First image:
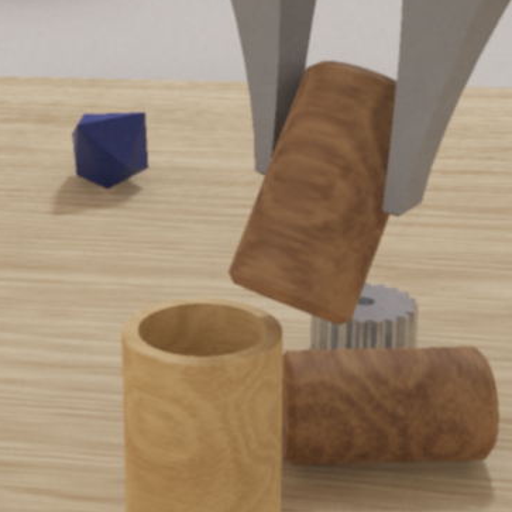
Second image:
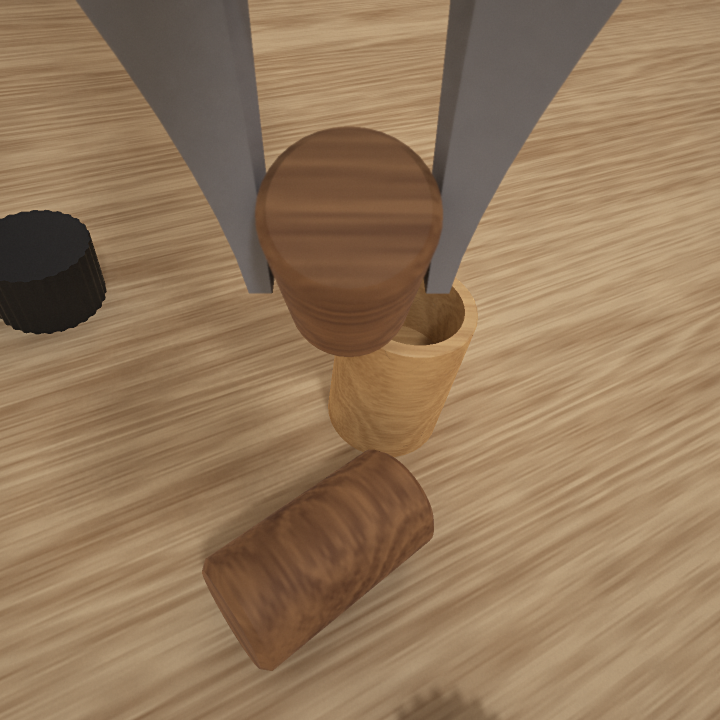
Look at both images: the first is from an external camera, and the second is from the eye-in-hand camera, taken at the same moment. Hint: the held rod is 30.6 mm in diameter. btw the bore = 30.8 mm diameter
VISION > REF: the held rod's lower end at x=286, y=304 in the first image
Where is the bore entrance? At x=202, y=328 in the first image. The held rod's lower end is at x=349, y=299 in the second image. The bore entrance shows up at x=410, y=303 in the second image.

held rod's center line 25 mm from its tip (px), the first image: x=323, y=204
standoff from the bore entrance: 7.8 mm
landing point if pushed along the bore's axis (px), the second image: x=346, y=320
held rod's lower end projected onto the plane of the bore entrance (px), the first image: x=285, y=335
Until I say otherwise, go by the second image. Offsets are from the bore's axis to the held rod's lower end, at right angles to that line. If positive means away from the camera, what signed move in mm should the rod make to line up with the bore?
+11.4 mm
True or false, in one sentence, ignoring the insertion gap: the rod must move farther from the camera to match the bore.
True, it must move farther from the camera.
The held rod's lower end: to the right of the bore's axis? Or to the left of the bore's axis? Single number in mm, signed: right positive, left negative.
-16.4
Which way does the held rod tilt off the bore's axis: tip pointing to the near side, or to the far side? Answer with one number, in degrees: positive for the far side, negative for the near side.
30
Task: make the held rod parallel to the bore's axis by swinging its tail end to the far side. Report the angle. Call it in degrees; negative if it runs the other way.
30
